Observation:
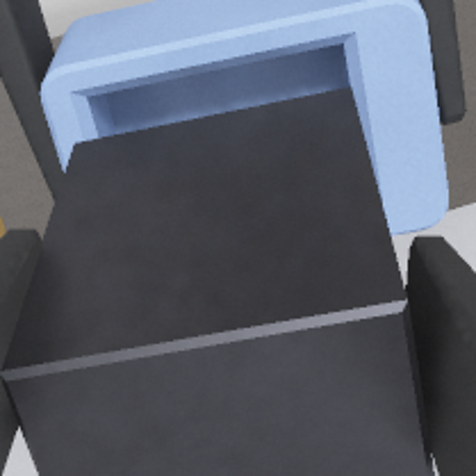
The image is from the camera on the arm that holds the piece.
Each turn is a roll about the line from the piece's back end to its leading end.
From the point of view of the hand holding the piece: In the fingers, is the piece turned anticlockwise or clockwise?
anticlockwise
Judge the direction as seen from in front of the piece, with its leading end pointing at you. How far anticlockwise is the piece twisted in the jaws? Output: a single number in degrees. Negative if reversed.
-13
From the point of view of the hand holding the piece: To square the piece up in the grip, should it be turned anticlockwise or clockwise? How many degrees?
13° clockwise
